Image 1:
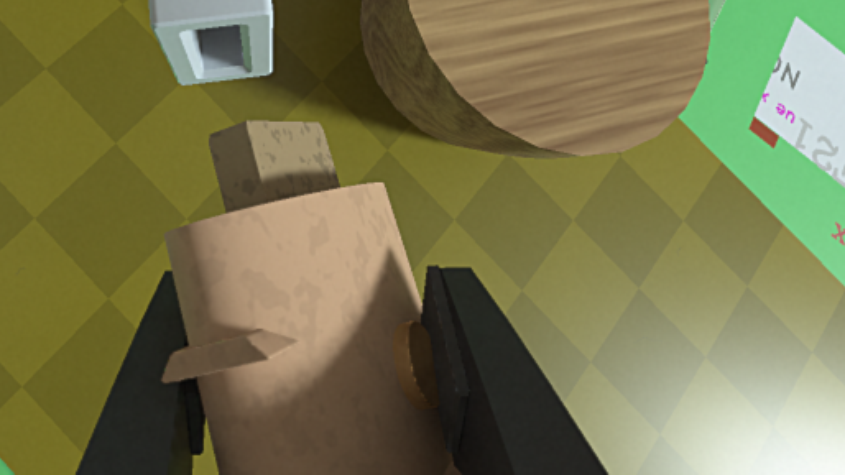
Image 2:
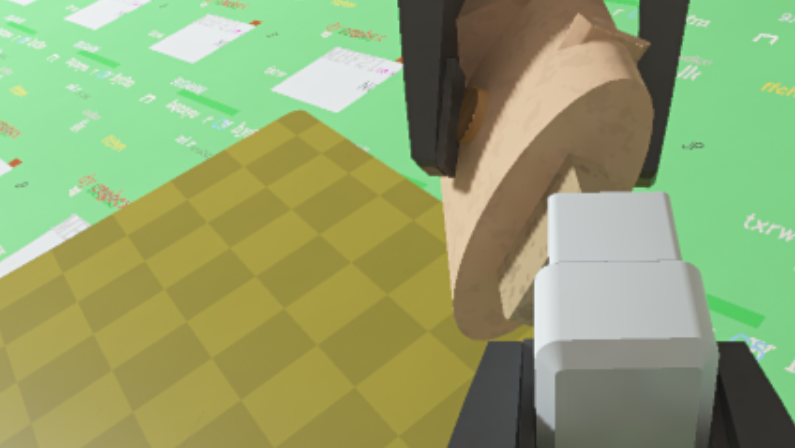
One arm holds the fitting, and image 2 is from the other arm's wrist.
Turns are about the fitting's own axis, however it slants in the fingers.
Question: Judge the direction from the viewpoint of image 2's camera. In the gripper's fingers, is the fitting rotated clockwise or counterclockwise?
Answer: clockwise

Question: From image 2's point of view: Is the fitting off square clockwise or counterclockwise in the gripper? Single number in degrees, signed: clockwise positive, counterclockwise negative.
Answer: 28
